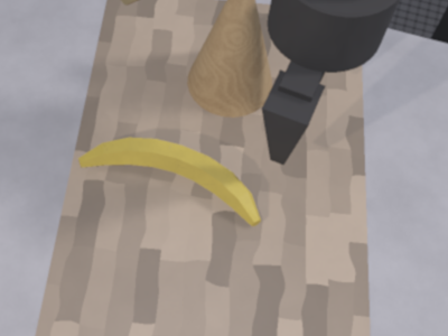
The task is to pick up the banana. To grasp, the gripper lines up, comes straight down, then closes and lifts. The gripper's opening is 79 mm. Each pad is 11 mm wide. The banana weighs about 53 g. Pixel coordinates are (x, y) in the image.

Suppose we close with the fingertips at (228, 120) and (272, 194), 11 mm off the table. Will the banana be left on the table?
Yes
